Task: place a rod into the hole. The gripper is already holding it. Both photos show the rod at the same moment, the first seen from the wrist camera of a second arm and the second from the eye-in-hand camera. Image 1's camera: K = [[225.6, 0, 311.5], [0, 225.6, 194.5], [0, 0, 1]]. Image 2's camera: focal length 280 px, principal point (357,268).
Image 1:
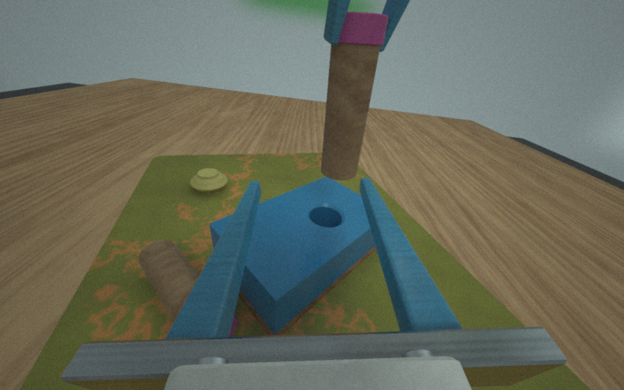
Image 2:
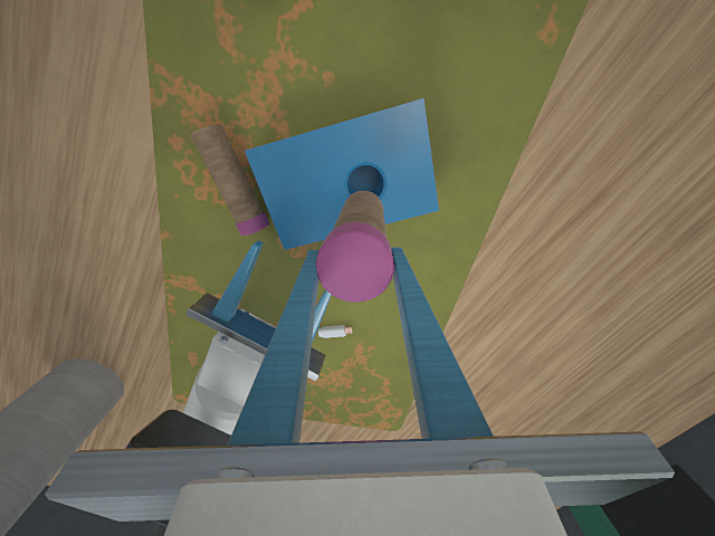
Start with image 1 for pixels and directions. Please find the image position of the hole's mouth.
(326,214)
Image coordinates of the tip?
(338,171)
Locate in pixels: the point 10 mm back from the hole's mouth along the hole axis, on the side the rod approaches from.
(328,203)
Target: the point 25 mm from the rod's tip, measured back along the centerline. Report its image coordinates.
(344,130)
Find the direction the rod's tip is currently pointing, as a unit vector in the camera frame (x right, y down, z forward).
[-0.05, 0.82, 0.57]
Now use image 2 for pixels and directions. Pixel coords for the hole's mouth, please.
(365,184)
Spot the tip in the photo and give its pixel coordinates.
(363,211)
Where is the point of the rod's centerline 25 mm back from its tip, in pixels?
(361,223)
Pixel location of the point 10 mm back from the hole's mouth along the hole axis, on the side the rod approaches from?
(366,187)
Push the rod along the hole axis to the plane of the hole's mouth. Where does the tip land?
(361,196)
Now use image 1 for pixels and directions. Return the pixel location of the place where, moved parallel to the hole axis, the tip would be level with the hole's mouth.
(328,221)
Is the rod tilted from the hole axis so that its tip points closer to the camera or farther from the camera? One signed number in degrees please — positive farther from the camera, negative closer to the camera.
3
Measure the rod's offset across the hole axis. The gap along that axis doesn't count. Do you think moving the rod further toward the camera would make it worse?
Yes
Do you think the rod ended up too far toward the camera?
Yes
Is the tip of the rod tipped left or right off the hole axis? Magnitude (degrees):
3 degrees right
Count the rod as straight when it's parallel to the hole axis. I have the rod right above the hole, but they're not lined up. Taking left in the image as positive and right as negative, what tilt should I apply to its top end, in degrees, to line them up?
-3°
